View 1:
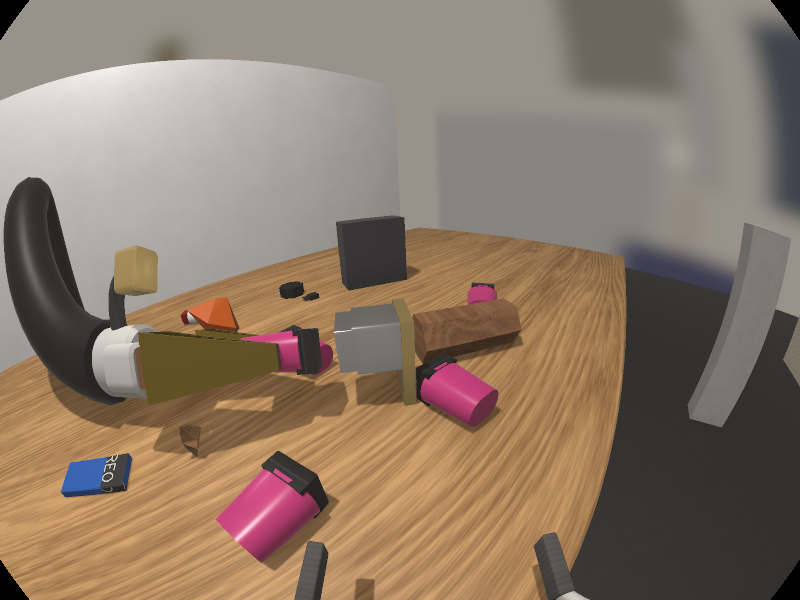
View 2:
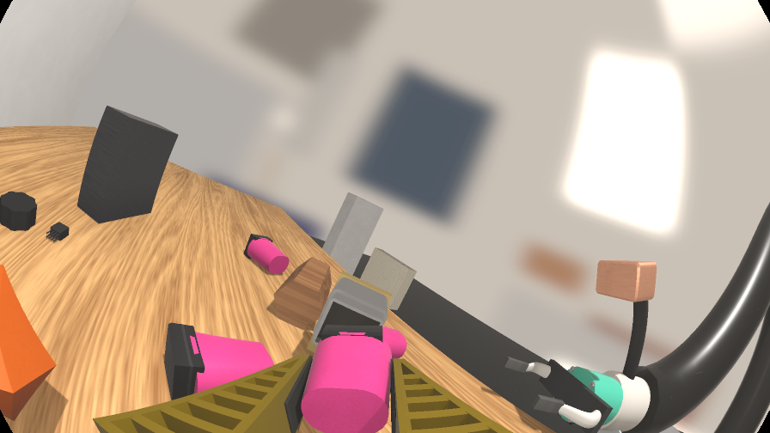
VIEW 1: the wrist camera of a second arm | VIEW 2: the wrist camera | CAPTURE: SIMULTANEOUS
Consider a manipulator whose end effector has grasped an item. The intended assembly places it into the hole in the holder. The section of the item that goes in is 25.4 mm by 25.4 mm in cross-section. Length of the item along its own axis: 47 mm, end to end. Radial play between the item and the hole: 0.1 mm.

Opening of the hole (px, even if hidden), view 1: [337, 342]
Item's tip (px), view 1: [318, 349]
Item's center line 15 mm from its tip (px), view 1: [294, 351]
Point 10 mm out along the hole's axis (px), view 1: [322, 343]
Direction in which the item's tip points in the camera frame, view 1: [0.98, -0.09, 0.16]
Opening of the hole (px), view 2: [346, 332]
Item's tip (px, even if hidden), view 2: [355, 348]
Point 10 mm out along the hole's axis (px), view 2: [344, 341]
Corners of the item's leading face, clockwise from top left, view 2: [327, 324], [381, 325], [381, 370], [331, 369]
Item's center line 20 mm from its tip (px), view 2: [351, 371]
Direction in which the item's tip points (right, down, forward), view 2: [-0.03, 0.01, 1.00]
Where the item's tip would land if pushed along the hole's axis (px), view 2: [357, 337]
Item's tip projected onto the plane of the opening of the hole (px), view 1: [337, 347]

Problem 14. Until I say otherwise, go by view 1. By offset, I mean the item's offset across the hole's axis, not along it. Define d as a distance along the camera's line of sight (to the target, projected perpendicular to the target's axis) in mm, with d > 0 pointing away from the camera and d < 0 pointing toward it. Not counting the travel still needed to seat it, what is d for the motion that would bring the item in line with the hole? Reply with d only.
5.1

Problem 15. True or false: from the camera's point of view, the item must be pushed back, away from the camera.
True

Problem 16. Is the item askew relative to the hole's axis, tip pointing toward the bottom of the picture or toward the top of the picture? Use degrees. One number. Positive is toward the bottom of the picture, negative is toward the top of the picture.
0

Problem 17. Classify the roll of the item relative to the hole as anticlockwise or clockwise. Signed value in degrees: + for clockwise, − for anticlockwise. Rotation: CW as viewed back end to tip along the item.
-25

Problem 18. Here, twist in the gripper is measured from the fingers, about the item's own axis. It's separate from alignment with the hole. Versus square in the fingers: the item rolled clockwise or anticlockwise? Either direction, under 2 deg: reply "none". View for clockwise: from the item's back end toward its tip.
none

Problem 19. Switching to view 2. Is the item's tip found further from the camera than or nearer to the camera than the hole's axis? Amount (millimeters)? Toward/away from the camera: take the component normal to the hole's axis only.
Further, 1.2 mm

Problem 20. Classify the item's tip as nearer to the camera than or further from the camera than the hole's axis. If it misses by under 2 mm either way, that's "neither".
neither
